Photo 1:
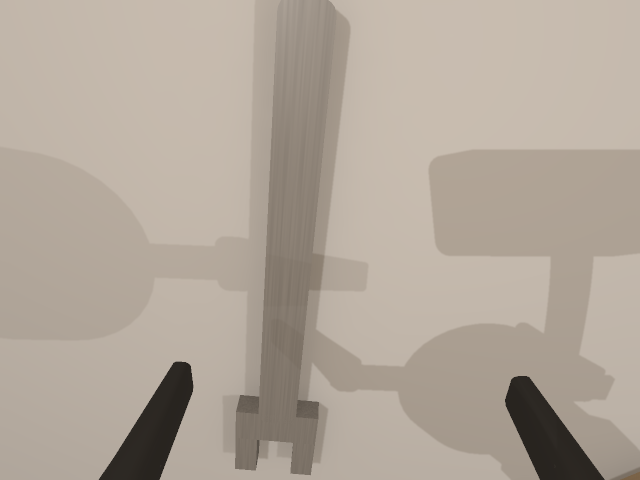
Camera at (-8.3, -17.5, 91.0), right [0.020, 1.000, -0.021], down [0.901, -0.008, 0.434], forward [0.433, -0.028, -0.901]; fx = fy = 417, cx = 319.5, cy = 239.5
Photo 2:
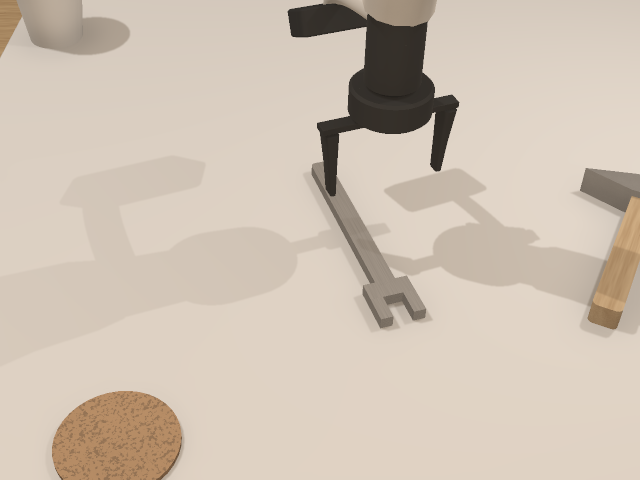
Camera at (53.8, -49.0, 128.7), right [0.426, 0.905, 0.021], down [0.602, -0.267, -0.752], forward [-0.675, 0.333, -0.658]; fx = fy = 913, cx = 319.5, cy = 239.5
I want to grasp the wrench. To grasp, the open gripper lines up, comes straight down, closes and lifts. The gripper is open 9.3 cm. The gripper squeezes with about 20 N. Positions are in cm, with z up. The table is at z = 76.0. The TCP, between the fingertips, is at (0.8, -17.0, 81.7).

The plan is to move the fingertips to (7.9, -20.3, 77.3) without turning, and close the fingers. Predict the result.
The fingers miss it, and close on air.

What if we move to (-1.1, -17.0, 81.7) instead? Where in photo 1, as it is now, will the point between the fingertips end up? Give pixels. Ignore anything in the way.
(350, 329)

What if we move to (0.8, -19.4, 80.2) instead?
(276, 348)
